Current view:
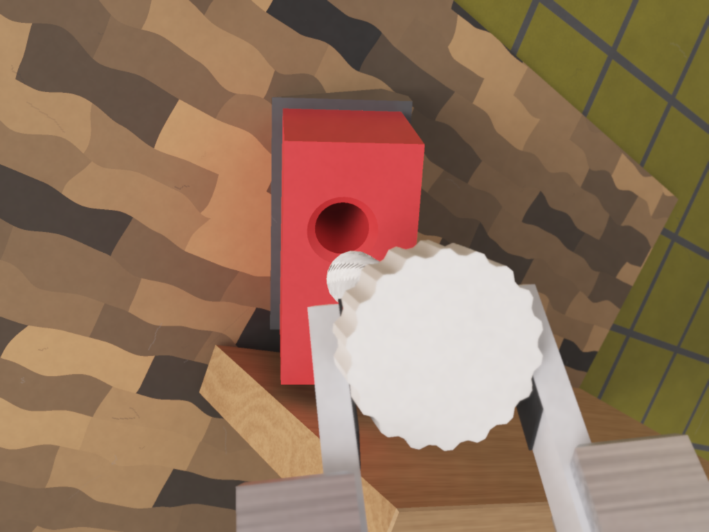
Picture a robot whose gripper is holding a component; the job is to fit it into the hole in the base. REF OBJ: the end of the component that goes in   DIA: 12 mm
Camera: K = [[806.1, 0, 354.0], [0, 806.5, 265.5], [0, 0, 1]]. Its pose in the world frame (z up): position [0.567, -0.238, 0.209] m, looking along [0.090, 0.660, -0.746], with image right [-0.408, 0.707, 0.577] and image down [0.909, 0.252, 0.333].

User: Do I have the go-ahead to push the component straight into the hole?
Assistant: No. Swing the component's rear end 10° to the left and 11° away from the viewer, pivoting on its leading end. Then push it straight in.
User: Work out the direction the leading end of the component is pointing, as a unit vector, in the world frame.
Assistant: [0.03, 0.44, -0.90]
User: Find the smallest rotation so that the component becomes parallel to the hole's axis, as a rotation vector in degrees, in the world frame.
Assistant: [1, 13, 7]
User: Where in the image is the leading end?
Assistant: [353, 277]
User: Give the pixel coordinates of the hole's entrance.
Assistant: [342, 231]
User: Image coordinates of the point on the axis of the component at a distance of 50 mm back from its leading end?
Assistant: [424, 333]
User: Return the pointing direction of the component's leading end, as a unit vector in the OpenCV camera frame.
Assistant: [-0.22, -0.15, 0.96]
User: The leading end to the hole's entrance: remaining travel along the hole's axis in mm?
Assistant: 29 mm
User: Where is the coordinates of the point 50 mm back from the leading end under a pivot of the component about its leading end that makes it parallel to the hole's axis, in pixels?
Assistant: [382, 405]
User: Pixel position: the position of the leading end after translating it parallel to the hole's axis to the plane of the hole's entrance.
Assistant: [342, 231]
